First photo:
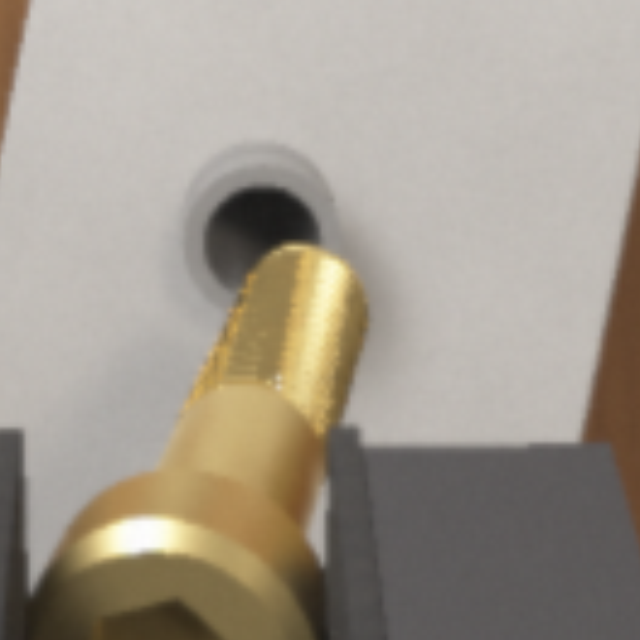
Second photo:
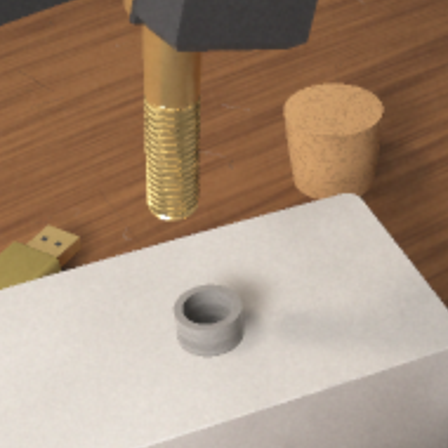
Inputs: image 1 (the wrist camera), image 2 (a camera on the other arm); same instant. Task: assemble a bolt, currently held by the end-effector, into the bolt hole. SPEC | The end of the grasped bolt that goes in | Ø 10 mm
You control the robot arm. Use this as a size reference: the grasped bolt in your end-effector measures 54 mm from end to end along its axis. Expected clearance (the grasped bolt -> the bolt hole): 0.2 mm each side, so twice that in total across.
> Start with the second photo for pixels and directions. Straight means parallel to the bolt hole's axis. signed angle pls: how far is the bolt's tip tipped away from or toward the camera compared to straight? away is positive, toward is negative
+10.2°

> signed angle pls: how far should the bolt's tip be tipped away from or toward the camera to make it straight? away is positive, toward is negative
-10.2°

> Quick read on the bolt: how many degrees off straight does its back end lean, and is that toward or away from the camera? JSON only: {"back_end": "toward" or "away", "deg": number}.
{"back_end": "toward", "deg": 10.2}

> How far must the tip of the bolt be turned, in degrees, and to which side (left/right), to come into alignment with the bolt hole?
4.4 degrees, right

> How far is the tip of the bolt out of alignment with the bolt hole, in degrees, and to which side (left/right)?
4.4 degrees, left

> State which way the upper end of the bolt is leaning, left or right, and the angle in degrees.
Right, 4.4 degrees

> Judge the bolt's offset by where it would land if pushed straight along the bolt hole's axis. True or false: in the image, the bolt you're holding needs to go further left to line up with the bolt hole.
False

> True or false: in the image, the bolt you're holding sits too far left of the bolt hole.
True

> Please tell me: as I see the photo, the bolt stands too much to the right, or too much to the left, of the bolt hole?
Too much to the left
